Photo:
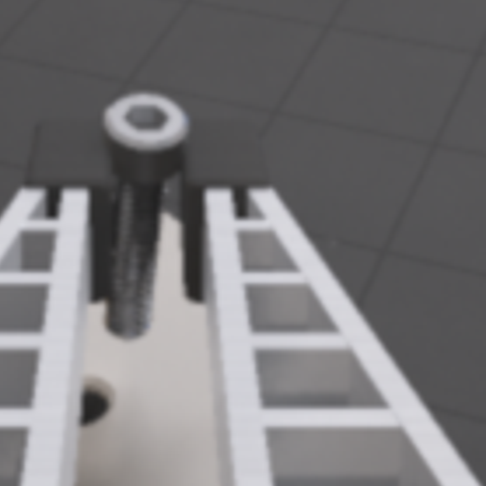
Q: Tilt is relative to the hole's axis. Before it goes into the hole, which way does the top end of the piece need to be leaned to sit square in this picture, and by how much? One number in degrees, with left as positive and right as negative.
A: 8°
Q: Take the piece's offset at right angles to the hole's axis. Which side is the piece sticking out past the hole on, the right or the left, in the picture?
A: right
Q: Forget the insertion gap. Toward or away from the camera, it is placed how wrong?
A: Too far away from the camera
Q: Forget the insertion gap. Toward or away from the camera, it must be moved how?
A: Toward the camera
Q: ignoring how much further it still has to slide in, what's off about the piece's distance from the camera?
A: it's too far
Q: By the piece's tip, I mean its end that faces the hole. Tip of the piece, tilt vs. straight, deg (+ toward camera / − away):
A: -3°
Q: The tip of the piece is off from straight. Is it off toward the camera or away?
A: away
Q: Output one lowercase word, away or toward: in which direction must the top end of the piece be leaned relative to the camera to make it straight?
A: away
